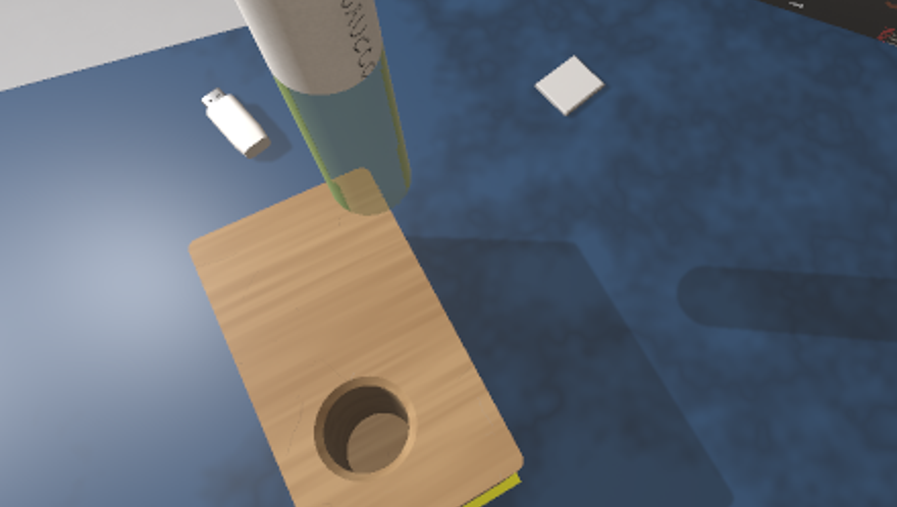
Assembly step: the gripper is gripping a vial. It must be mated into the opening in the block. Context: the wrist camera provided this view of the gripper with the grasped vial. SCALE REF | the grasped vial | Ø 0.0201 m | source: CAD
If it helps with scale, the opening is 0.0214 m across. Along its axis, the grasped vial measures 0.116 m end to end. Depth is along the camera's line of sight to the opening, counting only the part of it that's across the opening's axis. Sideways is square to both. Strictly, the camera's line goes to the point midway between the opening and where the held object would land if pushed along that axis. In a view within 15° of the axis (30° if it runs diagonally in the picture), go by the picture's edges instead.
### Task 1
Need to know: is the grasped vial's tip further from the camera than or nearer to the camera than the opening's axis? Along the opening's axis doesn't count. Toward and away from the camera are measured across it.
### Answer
further
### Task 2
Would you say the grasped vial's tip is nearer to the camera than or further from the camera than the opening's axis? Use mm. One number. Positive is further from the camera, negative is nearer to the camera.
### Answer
+52.1
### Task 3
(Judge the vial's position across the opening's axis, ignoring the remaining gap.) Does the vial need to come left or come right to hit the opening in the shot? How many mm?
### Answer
Left, 19.9 mm
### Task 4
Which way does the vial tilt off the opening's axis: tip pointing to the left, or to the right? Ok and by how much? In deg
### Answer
right, 3.4°
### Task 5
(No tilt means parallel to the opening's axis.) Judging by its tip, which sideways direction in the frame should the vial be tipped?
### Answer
Left
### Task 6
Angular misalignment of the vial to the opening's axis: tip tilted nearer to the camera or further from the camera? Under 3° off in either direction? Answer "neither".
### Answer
neither
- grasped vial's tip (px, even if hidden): (370, 179)
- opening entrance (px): (365, 427)
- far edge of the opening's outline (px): (353, 387)
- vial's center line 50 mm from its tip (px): (332, 69)
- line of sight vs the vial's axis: 25.3°
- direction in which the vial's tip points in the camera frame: [-0.05, 0.39, 0.92]
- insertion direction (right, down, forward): [-0.10, 0.42, 0.90]
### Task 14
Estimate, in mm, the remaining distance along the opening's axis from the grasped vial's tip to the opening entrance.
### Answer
Can't tell exactly from nearly end-on: probably 24 to 44 mm. A side view would help.
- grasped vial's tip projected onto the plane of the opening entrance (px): (379, 221)
